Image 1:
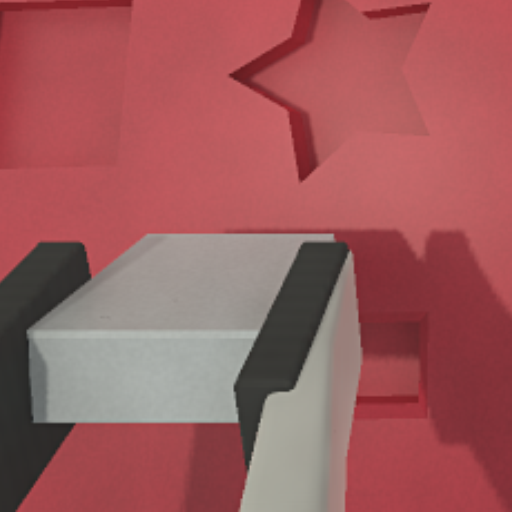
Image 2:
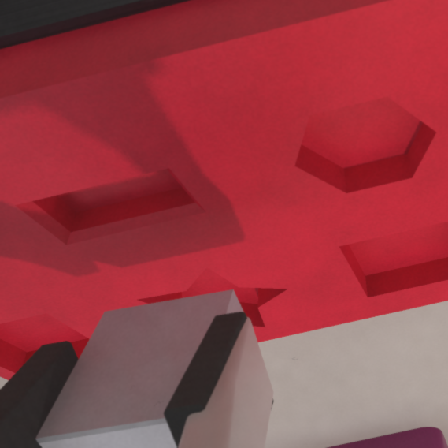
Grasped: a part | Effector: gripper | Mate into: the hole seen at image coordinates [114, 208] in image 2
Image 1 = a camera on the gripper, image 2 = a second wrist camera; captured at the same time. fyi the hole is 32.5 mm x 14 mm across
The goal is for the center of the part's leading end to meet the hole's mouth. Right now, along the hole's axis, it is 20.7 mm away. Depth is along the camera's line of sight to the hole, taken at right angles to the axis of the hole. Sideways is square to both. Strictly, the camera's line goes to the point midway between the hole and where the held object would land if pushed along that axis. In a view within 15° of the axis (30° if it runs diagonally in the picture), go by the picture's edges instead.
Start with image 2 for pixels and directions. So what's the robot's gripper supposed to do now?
Swing the part's back end 12° to the right and 15° away from the viewer, pivoting on its leading end. Turn it 2° anticlockwise, as seen from its back end. Shift the part 18.0 mm to the left and 11.1 mm toward the viewer. Then guide it straight in.
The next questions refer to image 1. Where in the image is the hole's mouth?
[329, 366]
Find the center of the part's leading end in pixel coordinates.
[243, 268]
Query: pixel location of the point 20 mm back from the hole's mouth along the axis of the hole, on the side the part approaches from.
[290, 393]
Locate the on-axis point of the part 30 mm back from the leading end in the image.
[154, 371]
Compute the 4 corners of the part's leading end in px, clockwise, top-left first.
[153, 236], [331, 236], [333, 300], [155, 300]
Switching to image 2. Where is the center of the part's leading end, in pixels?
[179, 316]
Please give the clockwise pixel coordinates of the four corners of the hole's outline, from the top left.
[29, 208], [165, 175], [194, 209], [68, 239]
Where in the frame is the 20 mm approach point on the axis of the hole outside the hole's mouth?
[96, 286]
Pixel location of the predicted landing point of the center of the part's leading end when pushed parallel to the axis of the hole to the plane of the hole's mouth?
[189, 241]
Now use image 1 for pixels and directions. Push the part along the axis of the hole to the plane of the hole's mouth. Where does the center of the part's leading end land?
[288, 257]
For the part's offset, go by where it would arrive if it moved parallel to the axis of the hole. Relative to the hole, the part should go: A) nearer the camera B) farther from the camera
A
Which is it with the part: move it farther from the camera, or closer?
Move it closer to the camera, 0.7 mm.
